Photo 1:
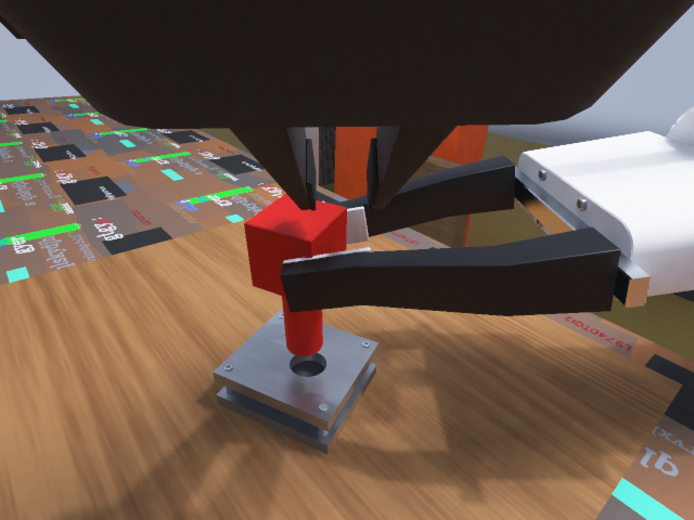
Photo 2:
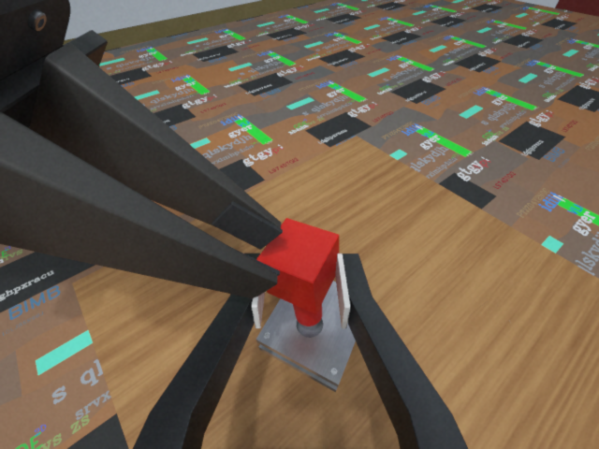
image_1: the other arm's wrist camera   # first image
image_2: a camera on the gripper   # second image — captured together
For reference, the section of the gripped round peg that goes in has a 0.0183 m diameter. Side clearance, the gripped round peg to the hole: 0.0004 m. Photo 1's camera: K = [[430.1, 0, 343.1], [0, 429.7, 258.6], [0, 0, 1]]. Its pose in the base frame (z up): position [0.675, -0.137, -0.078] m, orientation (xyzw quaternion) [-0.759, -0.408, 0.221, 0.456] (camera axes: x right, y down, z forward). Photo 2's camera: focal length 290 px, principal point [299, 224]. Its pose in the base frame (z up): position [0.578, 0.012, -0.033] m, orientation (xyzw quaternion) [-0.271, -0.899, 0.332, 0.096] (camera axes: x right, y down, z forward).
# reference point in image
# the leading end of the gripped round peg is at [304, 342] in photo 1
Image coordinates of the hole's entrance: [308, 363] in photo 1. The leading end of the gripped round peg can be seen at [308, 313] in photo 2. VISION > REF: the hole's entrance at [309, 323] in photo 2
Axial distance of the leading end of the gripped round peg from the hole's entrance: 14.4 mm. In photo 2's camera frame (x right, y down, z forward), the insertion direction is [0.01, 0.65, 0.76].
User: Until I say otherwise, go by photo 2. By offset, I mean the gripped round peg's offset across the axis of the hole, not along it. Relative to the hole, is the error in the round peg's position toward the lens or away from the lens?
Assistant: Away from the lens

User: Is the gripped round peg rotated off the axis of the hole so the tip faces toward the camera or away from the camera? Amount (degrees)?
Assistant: Toward, 1°

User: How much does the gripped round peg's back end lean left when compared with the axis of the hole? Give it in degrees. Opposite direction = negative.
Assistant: 5

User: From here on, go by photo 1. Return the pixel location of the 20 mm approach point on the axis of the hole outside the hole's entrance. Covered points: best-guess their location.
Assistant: [308, 333]

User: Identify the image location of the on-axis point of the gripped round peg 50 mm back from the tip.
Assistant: [299, 260]

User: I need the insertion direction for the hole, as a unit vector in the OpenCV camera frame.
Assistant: [-0.04, 0.87, 0.49]

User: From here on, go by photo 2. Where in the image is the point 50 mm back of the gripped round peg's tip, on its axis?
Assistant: [302, 272]

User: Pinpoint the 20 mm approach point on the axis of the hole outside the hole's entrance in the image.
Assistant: [310, 311]

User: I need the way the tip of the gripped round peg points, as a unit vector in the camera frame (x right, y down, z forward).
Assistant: [0.10, 0.67, 0.74]

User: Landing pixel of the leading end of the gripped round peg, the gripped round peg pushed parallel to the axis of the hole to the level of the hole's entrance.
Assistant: [308, 321]

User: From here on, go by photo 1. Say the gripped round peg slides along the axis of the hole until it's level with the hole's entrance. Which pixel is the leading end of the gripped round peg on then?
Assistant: [304, 364]

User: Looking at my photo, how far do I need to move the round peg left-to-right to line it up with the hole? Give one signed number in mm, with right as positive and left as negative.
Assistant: +1.7 mm

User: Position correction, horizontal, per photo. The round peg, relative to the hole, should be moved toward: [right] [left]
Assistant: Right
